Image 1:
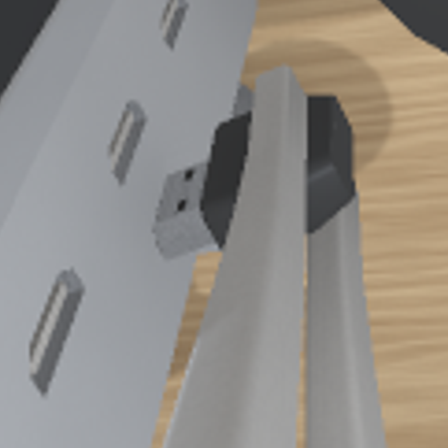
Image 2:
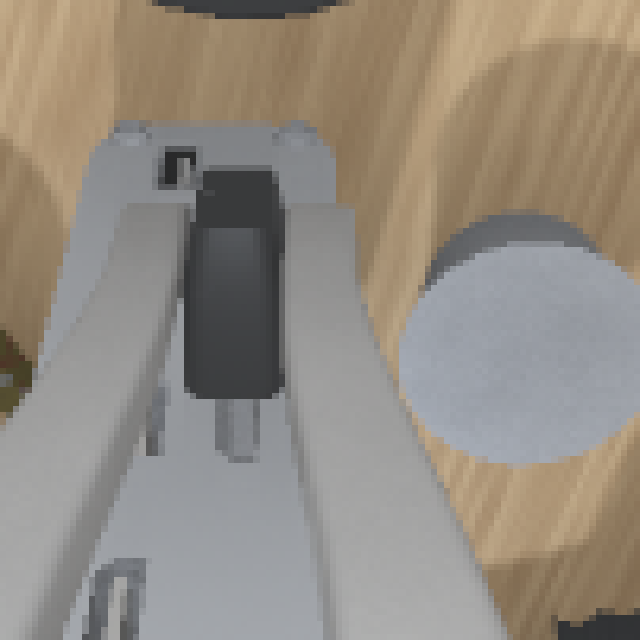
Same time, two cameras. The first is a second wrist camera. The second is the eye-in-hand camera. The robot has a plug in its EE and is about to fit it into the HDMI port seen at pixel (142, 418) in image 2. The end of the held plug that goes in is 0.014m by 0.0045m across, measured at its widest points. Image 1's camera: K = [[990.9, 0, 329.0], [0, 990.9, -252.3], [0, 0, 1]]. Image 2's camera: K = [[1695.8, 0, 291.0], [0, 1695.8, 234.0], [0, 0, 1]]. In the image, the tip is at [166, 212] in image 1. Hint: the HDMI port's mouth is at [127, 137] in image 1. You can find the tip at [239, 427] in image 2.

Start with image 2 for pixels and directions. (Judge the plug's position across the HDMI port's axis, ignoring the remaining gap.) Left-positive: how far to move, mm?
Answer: 10.6 mm

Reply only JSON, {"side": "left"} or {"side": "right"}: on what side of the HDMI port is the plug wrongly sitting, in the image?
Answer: {"side": "right"}
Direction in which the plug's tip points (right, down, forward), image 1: [-0.91, 0.40, 0.13]

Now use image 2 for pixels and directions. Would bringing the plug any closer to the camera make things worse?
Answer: Yes

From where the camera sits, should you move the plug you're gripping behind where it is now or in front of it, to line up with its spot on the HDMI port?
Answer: Behind
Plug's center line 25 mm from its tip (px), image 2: [235, 219]
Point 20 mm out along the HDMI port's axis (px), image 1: [251, 93]

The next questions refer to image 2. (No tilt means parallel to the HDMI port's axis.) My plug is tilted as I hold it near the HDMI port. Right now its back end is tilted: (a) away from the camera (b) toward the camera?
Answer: a

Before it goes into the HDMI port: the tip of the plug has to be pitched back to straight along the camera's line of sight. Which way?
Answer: Away from the lens
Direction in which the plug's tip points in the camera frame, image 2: [0.00, 0.90, 0.43]
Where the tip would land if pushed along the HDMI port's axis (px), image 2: [239, 439]
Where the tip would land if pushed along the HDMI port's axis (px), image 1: [155, 215]
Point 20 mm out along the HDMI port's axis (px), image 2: [135, 262]

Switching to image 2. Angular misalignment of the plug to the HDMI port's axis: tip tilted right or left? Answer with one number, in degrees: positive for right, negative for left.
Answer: 0
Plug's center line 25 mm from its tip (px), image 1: [325, 151]

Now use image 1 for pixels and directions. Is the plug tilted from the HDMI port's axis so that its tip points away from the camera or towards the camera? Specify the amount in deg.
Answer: Towards, 2 degrees
